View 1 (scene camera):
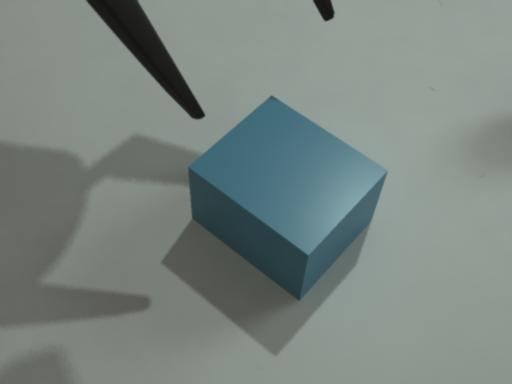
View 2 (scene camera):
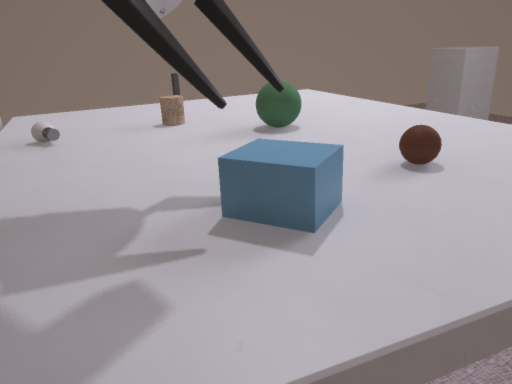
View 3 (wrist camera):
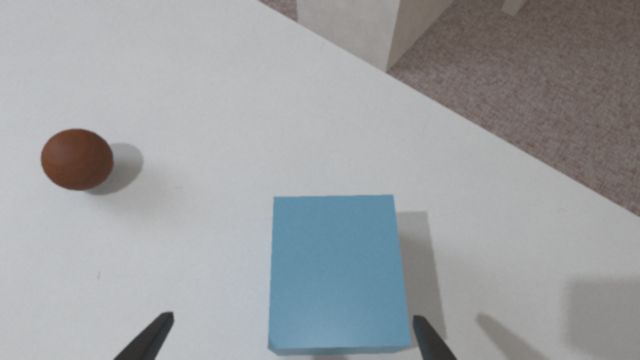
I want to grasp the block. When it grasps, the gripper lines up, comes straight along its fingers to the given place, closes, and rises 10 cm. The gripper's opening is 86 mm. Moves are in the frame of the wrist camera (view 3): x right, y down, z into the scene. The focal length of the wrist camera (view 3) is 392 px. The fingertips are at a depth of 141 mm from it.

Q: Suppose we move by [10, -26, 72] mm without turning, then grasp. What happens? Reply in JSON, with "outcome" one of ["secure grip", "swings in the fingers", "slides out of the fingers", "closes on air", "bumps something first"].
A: {"outcome": "secure grip"}

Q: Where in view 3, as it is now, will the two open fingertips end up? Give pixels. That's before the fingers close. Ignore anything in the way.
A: [242, 222] and [400, 224]

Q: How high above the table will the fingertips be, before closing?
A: 29 mm

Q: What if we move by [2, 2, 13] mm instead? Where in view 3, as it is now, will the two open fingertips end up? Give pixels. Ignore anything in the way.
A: [191, 309] and [410, 312]

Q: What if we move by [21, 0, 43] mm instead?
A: [252, 285] and [435, 287]

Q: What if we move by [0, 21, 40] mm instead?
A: [206, 331] and [392, 334]

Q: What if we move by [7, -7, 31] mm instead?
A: [215, 277] and [411, 279]
